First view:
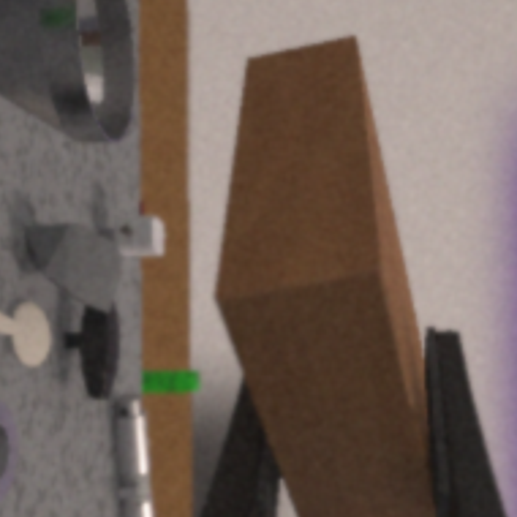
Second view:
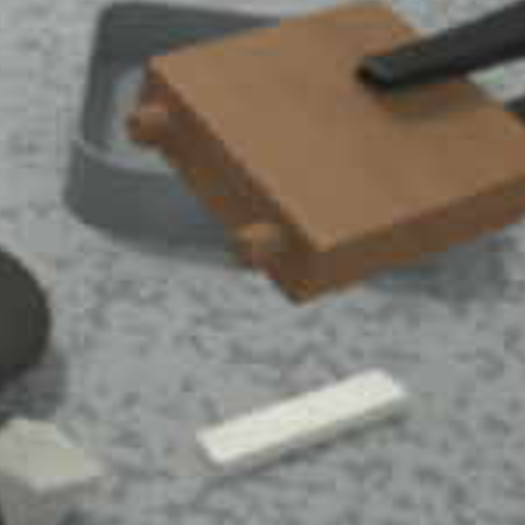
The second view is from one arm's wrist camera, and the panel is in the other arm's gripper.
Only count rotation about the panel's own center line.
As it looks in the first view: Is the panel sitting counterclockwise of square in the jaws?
yes

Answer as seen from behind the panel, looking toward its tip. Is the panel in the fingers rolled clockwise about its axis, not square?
no
